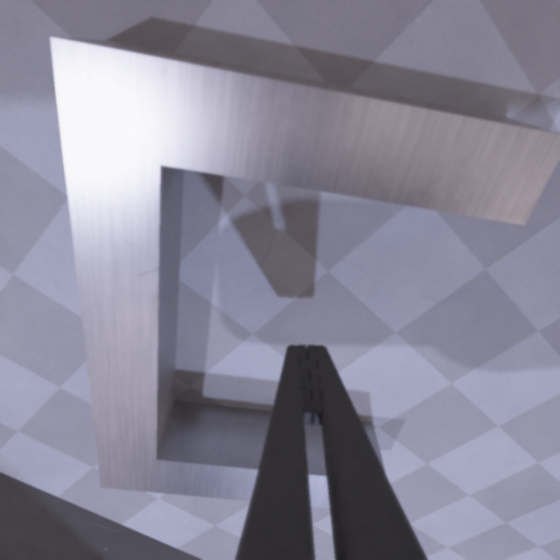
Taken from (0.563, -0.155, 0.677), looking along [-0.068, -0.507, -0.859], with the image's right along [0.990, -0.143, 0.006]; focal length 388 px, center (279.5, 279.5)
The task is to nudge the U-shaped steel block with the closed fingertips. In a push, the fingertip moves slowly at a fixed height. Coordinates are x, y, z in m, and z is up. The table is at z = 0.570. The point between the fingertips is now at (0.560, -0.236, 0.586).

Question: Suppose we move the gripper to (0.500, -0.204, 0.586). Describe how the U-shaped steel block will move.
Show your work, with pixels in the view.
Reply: The push goes from (306, 350) to (79, 288).
In the view, it goes mostly left.
The center of mass is at (227, 326). Projected to the push's height, it's at (226, 332).
The push's line passes through the center of mass.
Pushing left, through the center of mass, slides it with almost no turn.
Answer: It slides along with almost no turn.

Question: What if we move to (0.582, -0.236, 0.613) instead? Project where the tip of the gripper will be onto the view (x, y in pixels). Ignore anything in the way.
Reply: (402, 415)

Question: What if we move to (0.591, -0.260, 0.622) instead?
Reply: (445, 502)

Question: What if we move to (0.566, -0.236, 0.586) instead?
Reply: (327, 348)
